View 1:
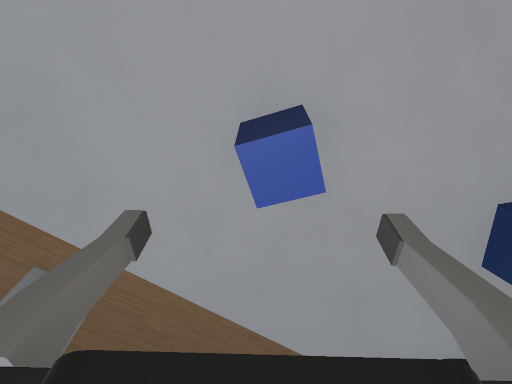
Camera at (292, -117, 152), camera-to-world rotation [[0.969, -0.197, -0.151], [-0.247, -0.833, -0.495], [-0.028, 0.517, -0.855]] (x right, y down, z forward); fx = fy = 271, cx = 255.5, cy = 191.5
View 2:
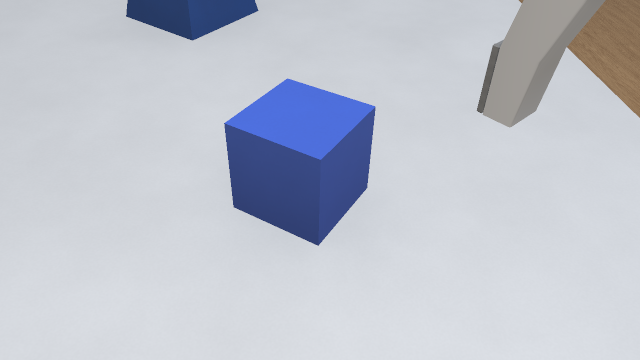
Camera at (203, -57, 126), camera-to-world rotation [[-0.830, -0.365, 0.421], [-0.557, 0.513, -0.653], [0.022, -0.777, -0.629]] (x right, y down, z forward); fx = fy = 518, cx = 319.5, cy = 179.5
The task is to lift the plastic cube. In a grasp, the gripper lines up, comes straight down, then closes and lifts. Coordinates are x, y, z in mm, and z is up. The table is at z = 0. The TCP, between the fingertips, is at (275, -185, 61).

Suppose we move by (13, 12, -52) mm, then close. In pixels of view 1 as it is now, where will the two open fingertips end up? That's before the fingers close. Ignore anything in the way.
(194, 143) and (368, 144)

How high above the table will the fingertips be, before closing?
9 mm

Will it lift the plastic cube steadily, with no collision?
Yes

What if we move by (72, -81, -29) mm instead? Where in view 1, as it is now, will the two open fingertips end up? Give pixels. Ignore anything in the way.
(328, 273) and (485, 276)

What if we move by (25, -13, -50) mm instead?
(227, 179) and (391, 181)
